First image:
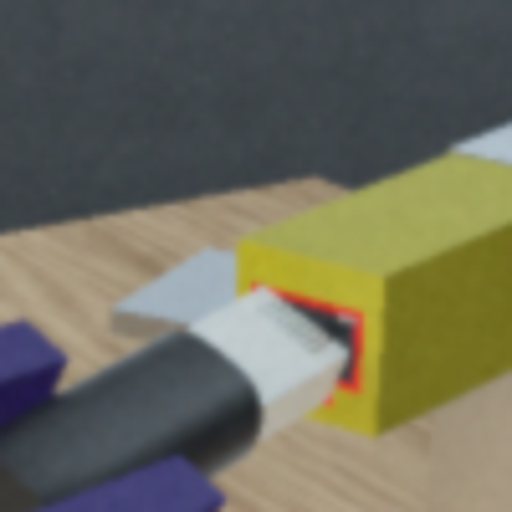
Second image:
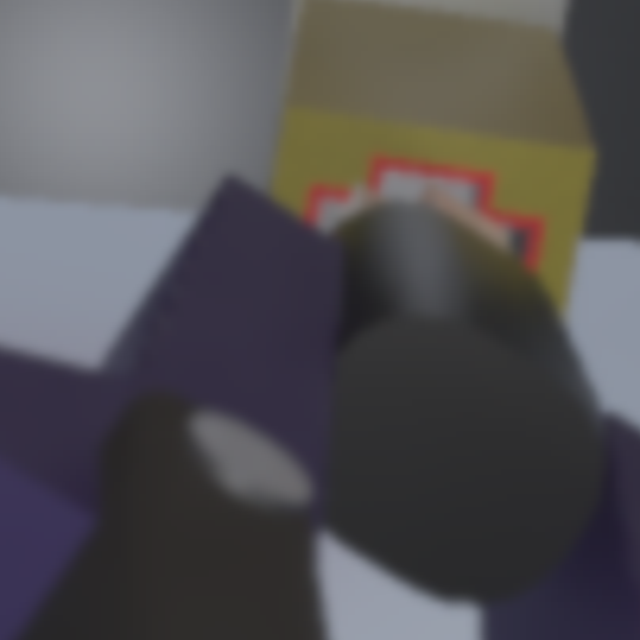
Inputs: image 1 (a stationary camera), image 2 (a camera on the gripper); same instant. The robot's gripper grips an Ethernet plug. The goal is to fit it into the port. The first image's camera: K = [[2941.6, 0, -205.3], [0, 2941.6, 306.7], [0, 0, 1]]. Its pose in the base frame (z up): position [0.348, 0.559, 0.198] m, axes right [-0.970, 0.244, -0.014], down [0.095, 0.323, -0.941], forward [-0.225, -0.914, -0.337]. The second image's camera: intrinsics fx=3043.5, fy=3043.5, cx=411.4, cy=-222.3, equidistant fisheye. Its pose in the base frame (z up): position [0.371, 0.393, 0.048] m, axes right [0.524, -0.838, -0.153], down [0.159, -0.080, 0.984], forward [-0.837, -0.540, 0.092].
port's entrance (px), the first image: [305, 337]
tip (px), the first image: [296, 342]
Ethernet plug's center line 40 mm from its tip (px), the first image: [44, 489]
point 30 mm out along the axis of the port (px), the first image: [123, 417]
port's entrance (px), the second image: [417, 273]
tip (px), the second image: [413, 283]
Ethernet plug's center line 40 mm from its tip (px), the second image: [441, 429]
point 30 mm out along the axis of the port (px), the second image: [424, 430]
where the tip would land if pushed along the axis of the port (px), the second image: [412, 274]
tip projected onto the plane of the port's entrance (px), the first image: [307, 337]
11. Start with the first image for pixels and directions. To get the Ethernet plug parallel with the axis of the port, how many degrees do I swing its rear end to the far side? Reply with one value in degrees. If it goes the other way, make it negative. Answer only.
-3
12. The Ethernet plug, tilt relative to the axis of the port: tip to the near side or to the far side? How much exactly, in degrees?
near side, 3 deg
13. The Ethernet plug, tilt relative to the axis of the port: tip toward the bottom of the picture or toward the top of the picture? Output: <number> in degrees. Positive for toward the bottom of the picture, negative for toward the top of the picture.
-4
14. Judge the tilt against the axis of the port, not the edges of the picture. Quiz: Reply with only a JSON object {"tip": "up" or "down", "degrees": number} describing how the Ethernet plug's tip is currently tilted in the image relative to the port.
{"tip": "up", "degrees": 4}
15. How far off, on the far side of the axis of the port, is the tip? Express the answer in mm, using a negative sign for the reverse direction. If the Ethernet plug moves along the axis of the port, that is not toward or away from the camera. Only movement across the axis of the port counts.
-0.2
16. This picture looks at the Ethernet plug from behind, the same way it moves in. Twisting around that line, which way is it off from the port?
Clockwise.
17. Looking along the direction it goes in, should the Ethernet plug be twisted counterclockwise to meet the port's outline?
Yes.
